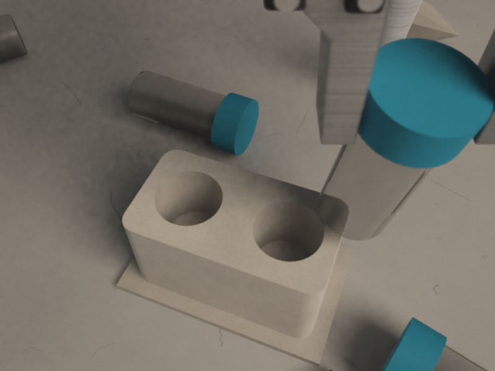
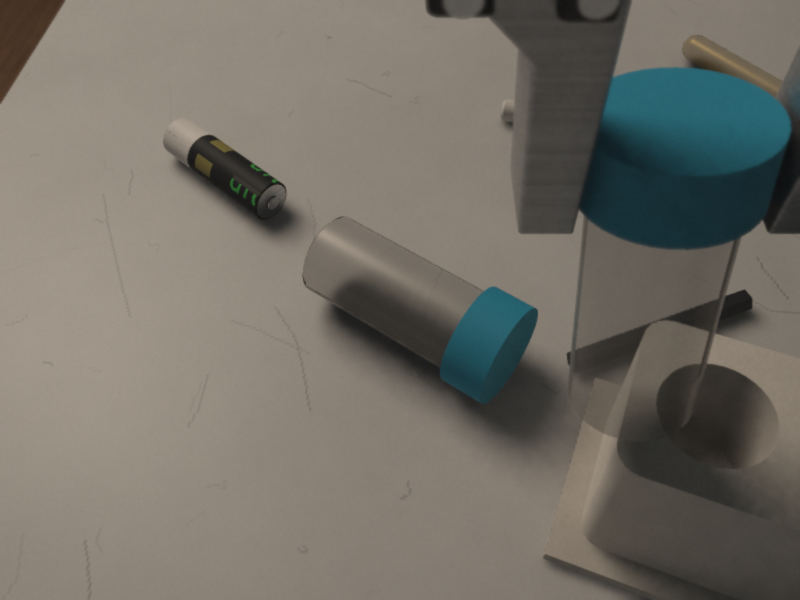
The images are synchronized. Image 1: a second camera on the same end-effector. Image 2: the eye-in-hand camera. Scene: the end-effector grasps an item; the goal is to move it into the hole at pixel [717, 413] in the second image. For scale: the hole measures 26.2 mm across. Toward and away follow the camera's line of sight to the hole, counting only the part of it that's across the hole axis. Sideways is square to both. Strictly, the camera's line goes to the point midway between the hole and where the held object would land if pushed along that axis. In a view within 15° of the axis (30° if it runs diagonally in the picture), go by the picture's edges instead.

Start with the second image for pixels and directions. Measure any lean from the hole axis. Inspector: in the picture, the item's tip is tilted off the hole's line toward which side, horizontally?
Right
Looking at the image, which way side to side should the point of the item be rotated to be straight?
Left
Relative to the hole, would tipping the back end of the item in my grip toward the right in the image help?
Yes
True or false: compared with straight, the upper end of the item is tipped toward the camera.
False
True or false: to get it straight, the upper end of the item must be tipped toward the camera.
True
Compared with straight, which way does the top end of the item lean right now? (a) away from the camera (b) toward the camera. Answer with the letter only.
a
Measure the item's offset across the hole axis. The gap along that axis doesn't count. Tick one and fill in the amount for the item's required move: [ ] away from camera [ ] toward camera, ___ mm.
Away from camera, 14.0 mm
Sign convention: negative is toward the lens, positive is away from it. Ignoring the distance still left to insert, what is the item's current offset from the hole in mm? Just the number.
-14.0
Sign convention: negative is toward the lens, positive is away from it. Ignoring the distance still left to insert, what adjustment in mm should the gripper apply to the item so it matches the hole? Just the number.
14.0
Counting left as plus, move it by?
-17.1 mm
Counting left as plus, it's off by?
17.1 mm
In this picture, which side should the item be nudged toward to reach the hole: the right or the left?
It should be nudged toward the right.
